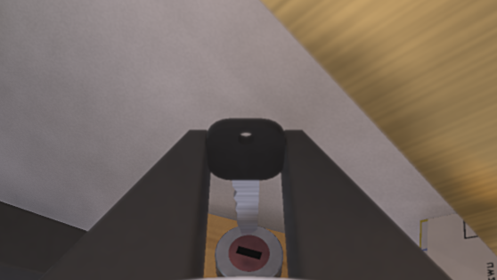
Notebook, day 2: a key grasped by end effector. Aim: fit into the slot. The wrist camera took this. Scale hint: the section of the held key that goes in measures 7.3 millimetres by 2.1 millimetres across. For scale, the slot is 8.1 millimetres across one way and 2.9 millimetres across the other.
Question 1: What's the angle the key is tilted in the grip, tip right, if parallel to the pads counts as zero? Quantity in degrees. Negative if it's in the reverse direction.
0
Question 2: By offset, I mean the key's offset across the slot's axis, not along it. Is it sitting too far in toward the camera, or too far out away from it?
Too far out away from it
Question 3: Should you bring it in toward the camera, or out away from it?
In toward the camera
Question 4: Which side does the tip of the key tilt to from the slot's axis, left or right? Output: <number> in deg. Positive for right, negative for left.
0
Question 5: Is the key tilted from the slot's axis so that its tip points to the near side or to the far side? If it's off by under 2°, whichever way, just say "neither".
neither
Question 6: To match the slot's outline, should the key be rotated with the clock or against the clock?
with
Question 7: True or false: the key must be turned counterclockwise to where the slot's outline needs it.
False
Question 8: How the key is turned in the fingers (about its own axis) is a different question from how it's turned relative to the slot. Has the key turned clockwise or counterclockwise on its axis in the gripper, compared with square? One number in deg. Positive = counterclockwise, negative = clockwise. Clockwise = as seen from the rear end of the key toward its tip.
0
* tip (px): (245, 232)
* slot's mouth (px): (249, 252)
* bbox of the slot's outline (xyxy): [235, 245, 262, 260]
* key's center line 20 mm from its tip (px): (245, 191)
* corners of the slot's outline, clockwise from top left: (238, 245), (262, 252), (259, 260), (235, 253)
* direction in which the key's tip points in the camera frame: [0.00, 0.72, 0.70]
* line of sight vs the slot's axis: 31°
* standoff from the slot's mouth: 9.4 mm
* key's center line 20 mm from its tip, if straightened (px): (245, 190)
